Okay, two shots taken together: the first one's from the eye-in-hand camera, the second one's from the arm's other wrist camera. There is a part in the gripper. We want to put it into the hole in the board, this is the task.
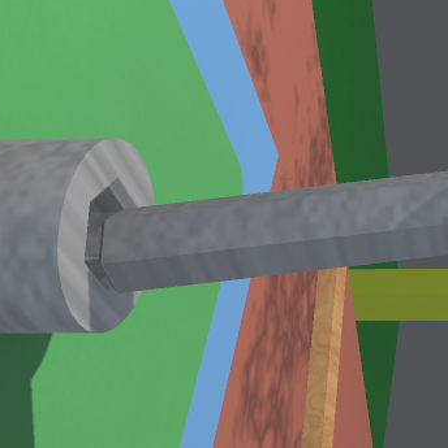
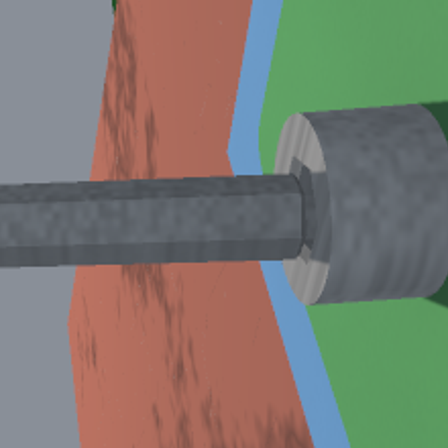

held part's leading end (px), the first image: [115, 250]
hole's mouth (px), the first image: [112, 233]
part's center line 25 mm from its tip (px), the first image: [392, 218]
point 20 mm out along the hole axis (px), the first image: [332, 231]
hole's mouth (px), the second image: [300, 209]
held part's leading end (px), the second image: [299, 216]
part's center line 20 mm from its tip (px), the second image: [71, 223]
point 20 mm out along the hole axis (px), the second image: [76, 226]
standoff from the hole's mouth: 1 mm
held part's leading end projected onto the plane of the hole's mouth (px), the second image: [305, 216]
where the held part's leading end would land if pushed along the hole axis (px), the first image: [110, 250]
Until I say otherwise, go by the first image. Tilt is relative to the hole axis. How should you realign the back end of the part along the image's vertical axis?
Tilt it down
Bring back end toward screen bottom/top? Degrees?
Toward screen bottom, 6°
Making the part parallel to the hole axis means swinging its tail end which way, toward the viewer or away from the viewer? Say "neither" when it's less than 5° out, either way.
neither
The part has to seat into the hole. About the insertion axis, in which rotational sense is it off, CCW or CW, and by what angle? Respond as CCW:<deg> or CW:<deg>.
CW:12
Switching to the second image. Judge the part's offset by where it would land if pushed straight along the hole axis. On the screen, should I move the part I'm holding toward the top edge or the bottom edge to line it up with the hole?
top
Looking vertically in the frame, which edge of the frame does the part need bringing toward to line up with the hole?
The top edge
